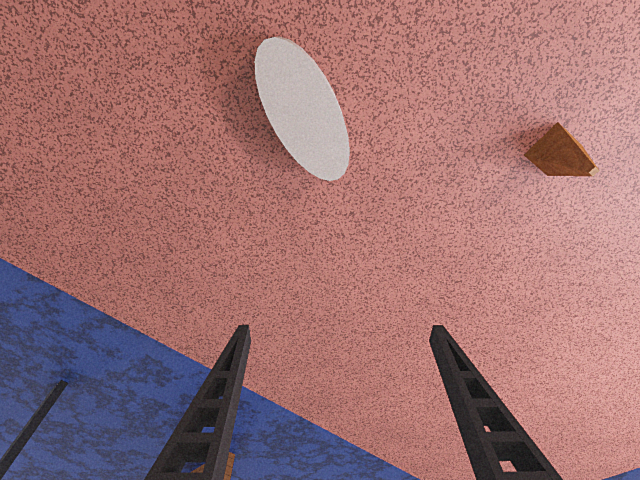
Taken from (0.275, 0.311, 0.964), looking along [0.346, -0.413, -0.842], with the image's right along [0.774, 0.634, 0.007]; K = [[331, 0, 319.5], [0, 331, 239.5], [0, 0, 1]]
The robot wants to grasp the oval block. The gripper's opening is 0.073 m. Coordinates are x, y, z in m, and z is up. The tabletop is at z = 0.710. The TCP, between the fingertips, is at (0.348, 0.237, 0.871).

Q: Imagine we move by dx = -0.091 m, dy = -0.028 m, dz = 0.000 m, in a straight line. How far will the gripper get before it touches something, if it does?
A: All the way

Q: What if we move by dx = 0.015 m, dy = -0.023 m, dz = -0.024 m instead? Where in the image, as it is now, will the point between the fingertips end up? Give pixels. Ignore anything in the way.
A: (329, 332)

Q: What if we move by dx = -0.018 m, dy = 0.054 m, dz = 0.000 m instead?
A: (408, 216)

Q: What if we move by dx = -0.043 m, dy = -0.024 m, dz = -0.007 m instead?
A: (220, 304)

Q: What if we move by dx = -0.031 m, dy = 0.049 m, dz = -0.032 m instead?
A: (358, 167)
